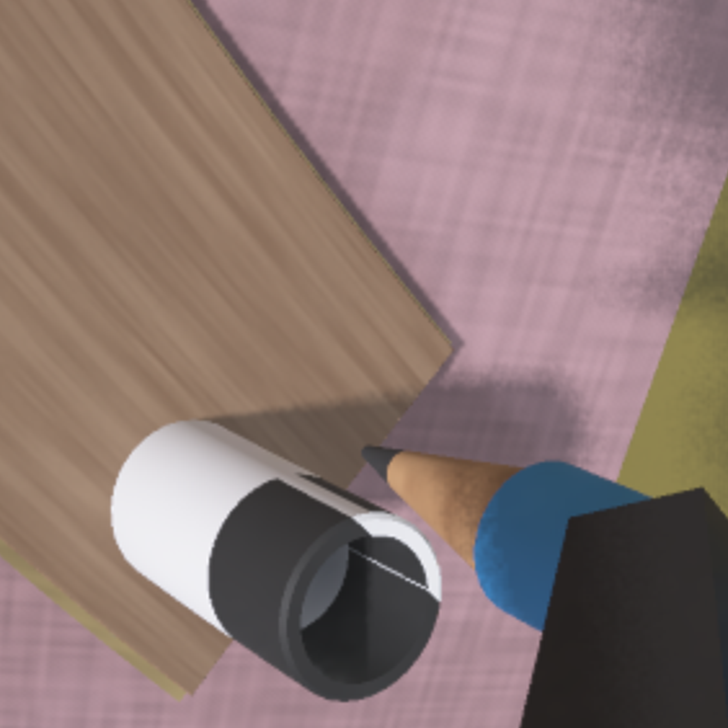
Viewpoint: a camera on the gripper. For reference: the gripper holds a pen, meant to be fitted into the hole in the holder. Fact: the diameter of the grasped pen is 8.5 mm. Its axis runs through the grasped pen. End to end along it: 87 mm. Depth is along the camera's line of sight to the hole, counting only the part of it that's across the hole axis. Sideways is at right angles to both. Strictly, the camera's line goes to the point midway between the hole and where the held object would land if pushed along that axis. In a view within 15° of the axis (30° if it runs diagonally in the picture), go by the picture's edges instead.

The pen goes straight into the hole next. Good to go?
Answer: Not yet. Tilt the pen's back end 2.1° toward the top of the picture and 4.0° to the far side, pivoting on its leading end. Move the pen 9.5 mm toward the bottom of the picture and 16.7 mm to the far side. Then push it straight in.
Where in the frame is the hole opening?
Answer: (366, 610)
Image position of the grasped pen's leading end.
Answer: (367, 452)
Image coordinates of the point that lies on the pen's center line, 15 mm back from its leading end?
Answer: (511, 525)
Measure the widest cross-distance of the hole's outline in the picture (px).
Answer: 155 px
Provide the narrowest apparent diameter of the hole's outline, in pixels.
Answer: 119 px
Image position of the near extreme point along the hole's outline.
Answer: (310, 583)
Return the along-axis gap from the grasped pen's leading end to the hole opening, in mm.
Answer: 12.7 mm
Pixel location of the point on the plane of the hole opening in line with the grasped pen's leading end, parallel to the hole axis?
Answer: (259, 401)
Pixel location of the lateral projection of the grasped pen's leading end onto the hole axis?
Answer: (476, 671)
